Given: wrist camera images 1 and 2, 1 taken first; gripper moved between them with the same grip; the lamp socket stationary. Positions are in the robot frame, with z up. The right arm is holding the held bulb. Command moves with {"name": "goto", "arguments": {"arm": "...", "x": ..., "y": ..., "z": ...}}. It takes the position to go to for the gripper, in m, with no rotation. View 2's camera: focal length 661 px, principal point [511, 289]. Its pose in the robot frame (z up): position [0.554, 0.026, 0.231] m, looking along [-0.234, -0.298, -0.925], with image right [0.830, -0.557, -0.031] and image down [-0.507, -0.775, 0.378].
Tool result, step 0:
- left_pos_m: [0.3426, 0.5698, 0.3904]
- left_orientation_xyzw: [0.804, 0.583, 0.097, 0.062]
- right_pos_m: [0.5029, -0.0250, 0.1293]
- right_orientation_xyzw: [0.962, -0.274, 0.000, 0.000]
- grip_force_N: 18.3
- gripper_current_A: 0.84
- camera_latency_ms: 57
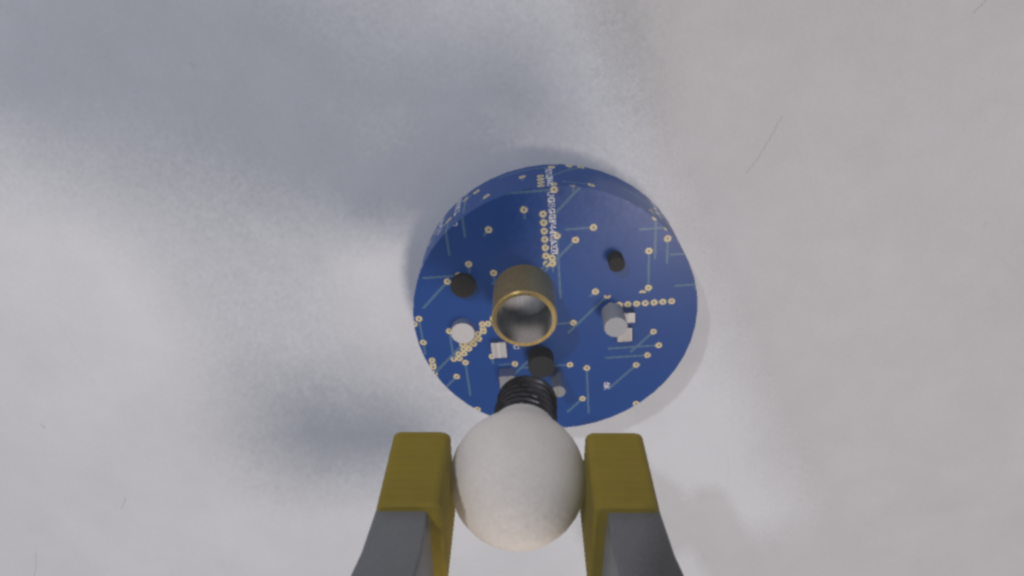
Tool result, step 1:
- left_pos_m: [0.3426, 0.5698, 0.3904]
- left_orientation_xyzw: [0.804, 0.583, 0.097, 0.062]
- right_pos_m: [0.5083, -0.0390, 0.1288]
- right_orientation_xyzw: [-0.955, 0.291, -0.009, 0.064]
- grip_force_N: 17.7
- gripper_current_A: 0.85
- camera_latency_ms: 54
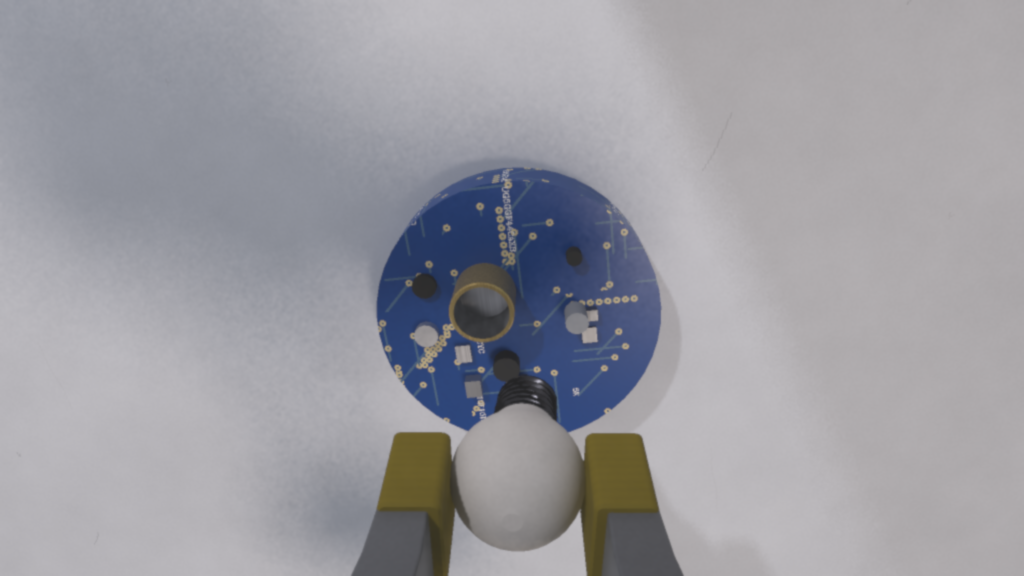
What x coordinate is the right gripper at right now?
0.5083 m
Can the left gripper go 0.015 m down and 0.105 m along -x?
{"name": "goto", "arguments": {"arm": "left", "x": 0.2376, "y": 0.5698, "z": 0.3754}}
